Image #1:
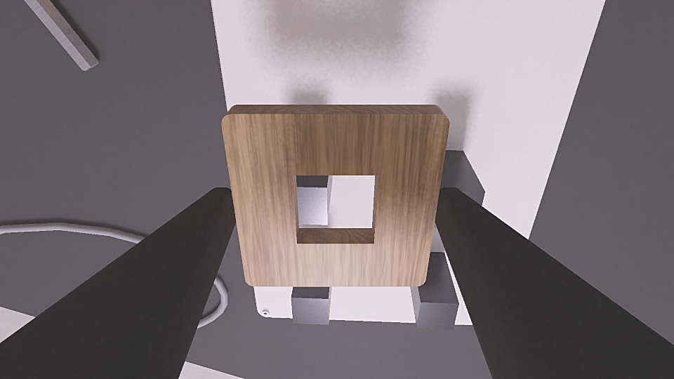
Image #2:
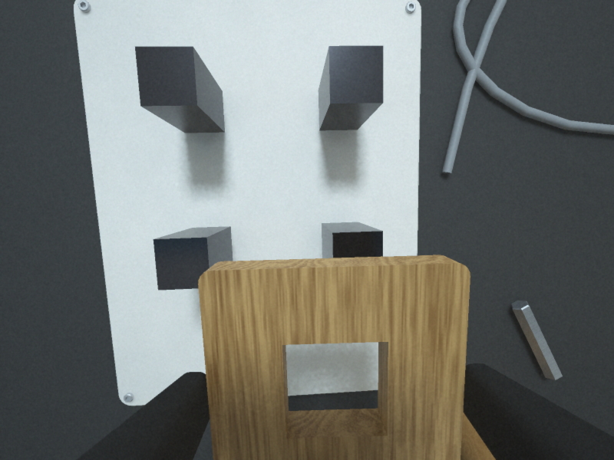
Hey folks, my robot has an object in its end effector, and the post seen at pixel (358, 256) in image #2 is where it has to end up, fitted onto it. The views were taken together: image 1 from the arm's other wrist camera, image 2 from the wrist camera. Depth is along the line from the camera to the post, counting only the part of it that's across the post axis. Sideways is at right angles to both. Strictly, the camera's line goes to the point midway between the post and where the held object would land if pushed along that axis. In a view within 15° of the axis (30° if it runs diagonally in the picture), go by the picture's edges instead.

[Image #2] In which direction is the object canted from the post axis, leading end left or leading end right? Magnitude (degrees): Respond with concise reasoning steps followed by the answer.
Leading end at [332, 368]
10 mm back along its center line: [336, 397]
If it were straight, that would be at [339, 396]
The difference has a component of 2.4 px left
At about 4.57 px/mm, that's 2.4 / 4.57 = 0.5 mm
Its rear end leans asin(0.5 / 10) = 3° that way, so its leading end points right
Final answer: Right, 3°
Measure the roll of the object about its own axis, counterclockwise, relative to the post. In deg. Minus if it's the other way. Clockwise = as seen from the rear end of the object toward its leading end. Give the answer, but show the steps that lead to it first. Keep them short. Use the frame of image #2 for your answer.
Across its leading end, its midline runs from [219, 371] to [446, 365]
Matched to the post, that would run from [219, 371] to [446, 365]
So it's rolled about 0°
Final answer: 0
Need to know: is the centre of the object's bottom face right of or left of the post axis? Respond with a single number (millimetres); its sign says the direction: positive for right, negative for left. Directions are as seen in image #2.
-21.8
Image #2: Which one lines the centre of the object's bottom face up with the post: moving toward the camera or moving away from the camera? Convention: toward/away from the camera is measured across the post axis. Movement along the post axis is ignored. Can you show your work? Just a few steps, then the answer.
Image #2: leading end at [332, 368], post at [358, 256]
Image #1: leading end at [335, 196], post at [305, 206]
Let g be the gap along the axis, d the offset away from image #2's camera, and s the offset to the right in image #2
s ≈ -21.8 mm
In image #2 it looks 14.1 mm out along the axis: 0.31 g + 0.89 d + 0.34 s = 14.1
In image #1 it looks -4.7 mm out along the axis: 0.56 g - 0.66 d + 0.51 s = -4.7
Solving: g = 28.3 mm, d = 14.3 mm
Final answer: Toward
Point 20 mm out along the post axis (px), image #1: [298, 237]
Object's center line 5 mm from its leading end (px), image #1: [335, 205]
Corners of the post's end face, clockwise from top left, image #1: [281, 186], [326, 187], [327, 224], [284, 223]
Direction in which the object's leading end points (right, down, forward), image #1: [0.00, -0.50, 0.86]
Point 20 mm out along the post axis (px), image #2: [375, 272]
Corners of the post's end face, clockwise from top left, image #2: [332, 232], [382, 230], [382, 280], [333, 282]
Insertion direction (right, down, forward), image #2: [-0.05, -0.11, 0.99]
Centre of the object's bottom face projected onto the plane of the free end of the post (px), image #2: [321, 320]
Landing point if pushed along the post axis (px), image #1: [339, 156]
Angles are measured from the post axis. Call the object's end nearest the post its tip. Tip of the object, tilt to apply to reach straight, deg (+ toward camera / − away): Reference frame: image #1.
2°
